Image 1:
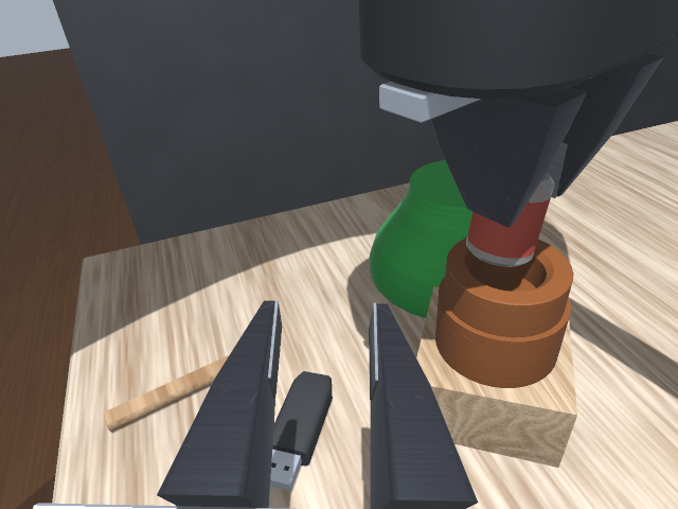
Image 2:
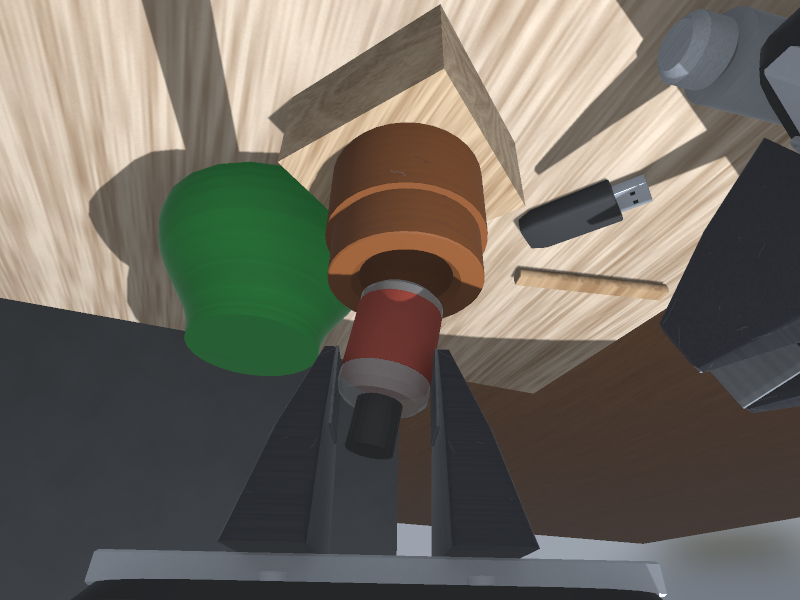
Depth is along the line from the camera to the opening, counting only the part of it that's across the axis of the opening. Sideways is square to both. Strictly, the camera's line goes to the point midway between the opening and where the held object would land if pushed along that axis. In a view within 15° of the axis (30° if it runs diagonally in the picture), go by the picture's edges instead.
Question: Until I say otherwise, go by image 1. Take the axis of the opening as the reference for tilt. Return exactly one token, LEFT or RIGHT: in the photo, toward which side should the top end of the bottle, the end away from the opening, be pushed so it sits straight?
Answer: LEFT

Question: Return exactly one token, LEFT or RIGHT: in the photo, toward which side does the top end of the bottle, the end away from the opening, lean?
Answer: RIGHT

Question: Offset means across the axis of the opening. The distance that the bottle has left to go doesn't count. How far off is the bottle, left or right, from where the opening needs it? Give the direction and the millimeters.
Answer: 4 mm left

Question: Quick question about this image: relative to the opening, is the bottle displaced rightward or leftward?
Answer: It's displaced leftward.

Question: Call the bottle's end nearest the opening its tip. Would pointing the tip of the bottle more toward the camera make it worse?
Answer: Yes

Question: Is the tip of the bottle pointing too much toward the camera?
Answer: Yes

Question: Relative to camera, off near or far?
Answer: Far

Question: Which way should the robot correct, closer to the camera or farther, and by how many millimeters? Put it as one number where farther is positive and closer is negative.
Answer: -3 mm

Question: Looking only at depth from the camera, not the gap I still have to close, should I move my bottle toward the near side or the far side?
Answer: Toward the near side.
